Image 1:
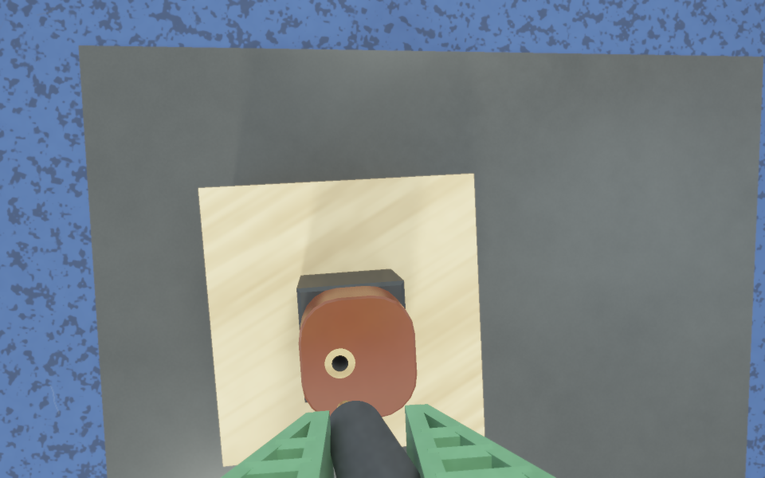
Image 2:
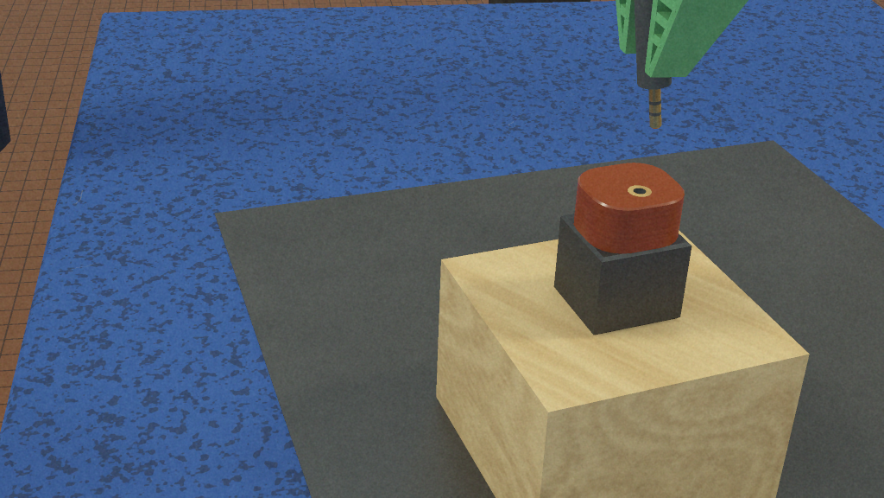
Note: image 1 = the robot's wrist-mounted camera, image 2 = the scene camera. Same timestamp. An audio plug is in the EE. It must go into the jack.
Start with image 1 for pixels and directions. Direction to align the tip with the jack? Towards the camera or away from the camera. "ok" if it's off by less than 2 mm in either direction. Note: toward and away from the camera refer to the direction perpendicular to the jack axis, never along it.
Towards
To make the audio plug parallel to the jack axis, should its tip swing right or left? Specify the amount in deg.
Right, 5 degrees
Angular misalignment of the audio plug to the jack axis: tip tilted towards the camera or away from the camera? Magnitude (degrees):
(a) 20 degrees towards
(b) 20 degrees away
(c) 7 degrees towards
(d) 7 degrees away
d
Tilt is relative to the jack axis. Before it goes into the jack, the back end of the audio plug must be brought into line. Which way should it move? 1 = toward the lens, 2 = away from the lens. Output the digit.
2
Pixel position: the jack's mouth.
[340, 363]
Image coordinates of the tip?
[345, 408]
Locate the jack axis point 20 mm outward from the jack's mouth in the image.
[343, 393]
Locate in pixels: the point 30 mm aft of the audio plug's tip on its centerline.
[370, 464]
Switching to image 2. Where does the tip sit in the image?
[655, 127]
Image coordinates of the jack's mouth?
[639, 191]
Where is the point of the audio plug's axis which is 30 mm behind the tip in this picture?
[652, 30]
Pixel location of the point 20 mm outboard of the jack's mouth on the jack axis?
[647, 131]
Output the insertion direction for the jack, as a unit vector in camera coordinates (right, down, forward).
[-0.03, 0.85, 0.52]
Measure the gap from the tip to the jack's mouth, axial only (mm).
21.0 mm
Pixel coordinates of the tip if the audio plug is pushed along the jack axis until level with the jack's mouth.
[647, 189]
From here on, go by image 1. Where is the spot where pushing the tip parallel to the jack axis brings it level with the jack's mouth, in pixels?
[341, 374]
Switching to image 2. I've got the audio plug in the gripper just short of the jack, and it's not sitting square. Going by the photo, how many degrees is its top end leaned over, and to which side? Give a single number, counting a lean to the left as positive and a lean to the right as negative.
8°
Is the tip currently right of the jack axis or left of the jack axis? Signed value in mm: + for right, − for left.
2.2
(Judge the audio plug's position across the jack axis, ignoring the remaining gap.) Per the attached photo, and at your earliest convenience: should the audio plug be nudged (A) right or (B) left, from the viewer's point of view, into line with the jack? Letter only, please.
B
